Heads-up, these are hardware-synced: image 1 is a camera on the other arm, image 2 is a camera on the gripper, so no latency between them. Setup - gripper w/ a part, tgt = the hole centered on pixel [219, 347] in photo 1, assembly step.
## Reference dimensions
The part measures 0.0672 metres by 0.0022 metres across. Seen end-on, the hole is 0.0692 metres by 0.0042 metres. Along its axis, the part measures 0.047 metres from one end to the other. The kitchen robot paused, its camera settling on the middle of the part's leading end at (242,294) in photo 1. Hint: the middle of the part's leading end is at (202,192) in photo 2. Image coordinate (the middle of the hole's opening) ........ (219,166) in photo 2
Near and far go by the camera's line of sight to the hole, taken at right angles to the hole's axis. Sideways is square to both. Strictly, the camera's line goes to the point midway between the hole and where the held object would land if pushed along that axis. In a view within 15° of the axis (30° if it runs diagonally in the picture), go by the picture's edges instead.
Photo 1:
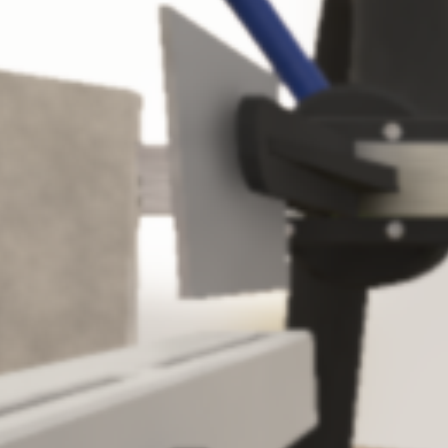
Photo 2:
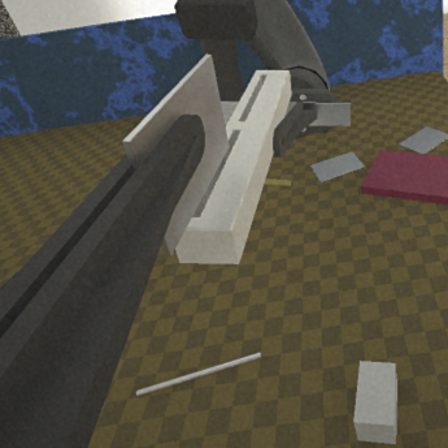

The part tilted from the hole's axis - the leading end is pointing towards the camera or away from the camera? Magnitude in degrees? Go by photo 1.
0 degrees
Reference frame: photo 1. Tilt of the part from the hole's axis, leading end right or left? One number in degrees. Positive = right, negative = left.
0
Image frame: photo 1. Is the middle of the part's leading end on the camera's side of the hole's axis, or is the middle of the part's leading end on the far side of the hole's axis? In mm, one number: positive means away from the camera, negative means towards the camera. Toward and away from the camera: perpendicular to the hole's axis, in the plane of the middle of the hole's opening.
29
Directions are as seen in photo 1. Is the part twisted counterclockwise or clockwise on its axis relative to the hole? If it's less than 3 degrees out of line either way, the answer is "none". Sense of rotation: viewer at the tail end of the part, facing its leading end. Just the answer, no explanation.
none
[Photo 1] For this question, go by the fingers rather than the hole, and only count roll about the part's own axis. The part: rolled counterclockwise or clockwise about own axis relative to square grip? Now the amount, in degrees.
1 degree clockwise
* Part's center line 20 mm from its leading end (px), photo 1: (236,192)
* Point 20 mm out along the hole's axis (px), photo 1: (210,232)
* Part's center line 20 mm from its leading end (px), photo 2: (192,152)
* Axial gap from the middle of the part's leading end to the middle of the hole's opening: 8 mm
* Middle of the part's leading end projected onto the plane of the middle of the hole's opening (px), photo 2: (206,207)
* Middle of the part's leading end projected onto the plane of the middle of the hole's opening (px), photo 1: (245,335)
